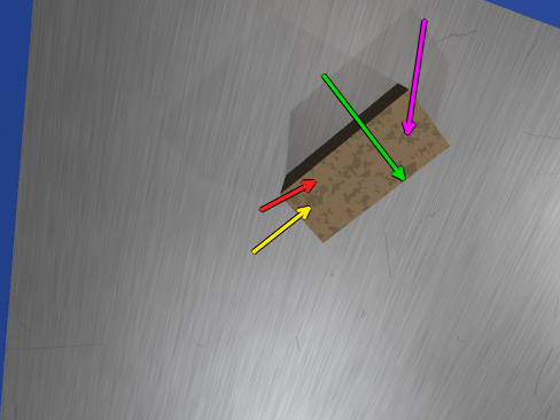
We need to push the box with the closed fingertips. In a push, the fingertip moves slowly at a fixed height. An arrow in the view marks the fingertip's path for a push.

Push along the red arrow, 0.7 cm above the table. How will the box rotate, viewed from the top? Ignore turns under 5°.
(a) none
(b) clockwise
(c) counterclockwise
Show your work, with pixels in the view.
The push goes from (261, 209) to (313, 182).
In the view, it goes mostly right.
The center of mass is at (360, 162). Projected to the push's height, it's at (359, 157).
The push's line passes through the center of mass.
Pushing right, through the center of mass, slides it with almost no turn.
Answer: a
